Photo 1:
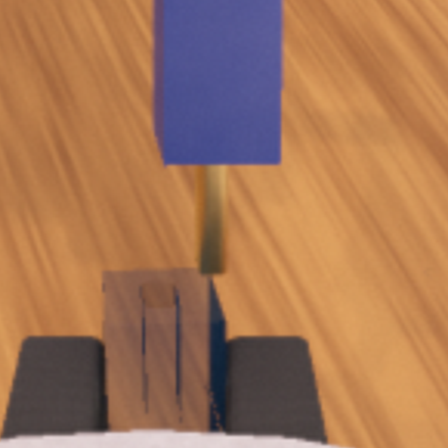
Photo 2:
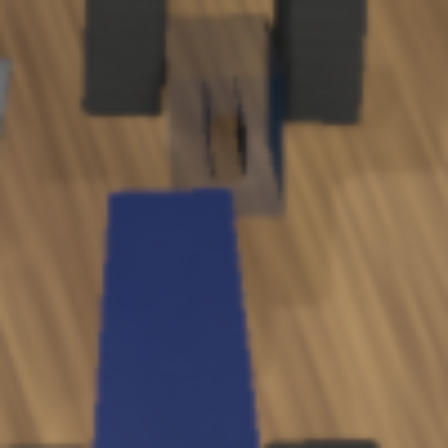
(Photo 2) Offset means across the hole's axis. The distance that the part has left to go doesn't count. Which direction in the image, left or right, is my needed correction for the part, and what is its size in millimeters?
Right, 7.2 mm
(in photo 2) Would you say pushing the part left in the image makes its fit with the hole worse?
Yes
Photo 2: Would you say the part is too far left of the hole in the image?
Yes
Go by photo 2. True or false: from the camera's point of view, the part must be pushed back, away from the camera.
False
